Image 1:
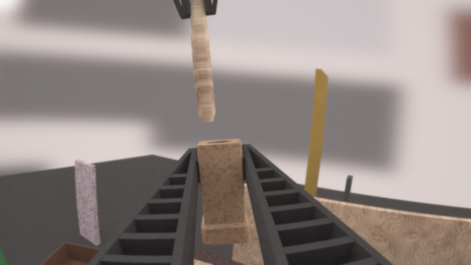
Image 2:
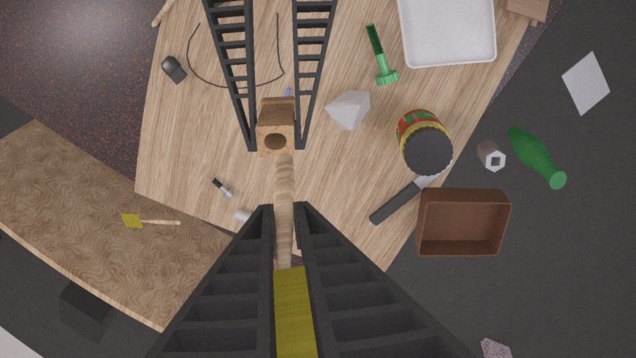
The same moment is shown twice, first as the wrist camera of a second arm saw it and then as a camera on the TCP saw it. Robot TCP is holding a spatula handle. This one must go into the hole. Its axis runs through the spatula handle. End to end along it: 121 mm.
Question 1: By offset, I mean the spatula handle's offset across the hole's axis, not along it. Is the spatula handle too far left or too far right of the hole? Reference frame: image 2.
right
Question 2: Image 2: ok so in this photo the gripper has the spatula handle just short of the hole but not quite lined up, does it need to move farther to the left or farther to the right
farther to the left
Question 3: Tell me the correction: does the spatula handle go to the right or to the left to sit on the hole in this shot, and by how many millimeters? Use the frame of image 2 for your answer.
To the left, 5.4 millimeters
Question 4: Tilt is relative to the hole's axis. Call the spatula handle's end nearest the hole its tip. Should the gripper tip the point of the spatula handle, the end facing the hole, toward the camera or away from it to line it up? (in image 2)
Toward the camera
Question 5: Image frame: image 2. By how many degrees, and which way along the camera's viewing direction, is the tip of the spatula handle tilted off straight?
2° away from the camera
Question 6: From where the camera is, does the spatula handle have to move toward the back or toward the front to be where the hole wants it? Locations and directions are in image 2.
front
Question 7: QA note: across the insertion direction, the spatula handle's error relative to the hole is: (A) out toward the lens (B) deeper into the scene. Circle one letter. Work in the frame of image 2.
B
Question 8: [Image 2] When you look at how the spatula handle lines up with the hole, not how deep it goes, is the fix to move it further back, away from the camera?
No
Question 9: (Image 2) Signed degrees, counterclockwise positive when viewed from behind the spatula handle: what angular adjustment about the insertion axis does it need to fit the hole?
-9
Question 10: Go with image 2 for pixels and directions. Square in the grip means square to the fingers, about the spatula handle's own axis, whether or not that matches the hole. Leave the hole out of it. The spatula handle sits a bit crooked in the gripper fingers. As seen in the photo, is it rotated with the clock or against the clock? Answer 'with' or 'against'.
against
